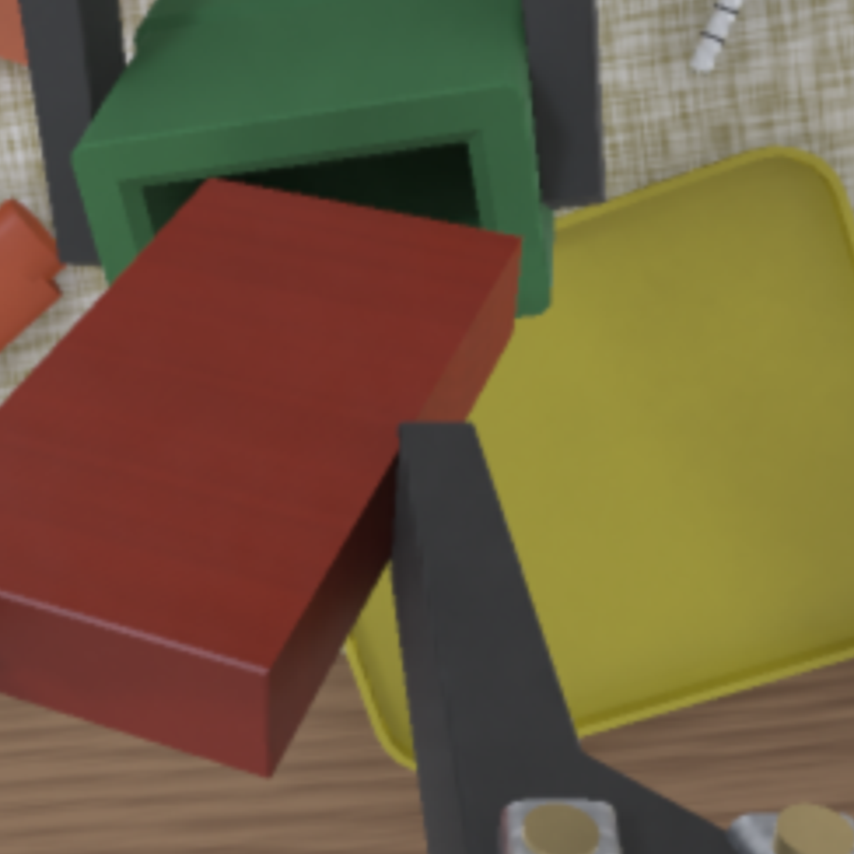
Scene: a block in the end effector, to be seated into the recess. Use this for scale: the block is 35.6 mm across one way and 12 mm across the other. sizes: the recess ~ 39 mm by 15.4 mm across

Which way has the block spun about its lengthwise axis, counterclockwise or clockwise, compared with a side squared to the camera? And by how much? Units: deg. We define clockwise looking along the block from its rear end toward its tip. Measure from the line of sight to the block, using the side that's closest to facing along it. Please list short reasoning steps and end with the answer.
Across its tip, its midline runs from (212, 224) to (518, 285)
Square to the camera, that would run from (228, 158) to (492, 348)
So it's rolled about 29° counterclockwise
So: Counterclockwise, 29°
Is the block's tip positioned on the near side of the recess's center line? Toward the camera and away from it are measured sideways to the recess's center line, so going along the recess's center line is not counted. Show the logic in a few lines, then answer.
Tip at (360, 253), recess at (310, 231)
Gap along the axis ≈ 11.6 mm
Pushed straight in, it lands at (371, 207)
Its miss has a component of 39.5 px to the near side
Scale that way ≈ 7.76 px/mm
Offset = 39.5 / 7.76 = 5.1 mm
So: Yes
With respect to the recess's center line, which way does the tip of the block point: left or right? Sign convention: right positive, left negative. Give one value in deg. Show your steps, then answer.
Tip at (360, 253)
50 mm back along its center line: (163, 525)
If it were straight, that would be at (294, 521)
The difference has a component of 125.3 px left
At about 11.55 px/mm, that's 125.3 / 11.55 = 10.8 mm
Its rear end leans asin(10.8 / 50) = 12° that way, so its tip points right
So: 12
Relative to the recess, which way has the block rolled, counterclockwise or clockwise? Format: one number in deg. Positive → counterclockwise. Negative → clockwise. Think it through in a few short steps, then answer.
Across its tip, its midline runs from (212, 224) to (518, 285)
Matched to the recess, that would run from (216, 254) to (517, 252)
So it's rolled about 13° clockwise
So: -13
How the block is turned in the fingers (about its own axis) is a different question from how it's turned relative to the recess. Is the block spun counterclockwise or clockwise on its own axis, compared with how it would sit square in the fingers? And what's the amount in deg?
Counterclockwise, 1°
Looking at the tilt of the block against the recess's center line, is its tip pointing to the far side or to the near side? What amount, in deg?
Near side, 6°
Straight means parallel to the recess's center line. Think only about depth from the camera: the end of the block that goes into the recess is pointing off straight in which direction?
Toward the camera
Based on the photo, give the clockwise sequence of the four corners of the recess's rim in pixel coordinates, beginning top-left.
(136, 193), (466, 148), (486, 270), (168, 307)
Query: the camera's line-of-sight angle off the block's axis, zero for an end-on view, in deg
36°
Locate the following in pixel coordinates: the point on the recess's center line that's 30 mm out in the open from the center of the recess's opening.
(270, 362)
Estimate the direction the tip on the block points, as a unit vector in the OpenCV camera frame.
[0.41, -0.56, 0.72]
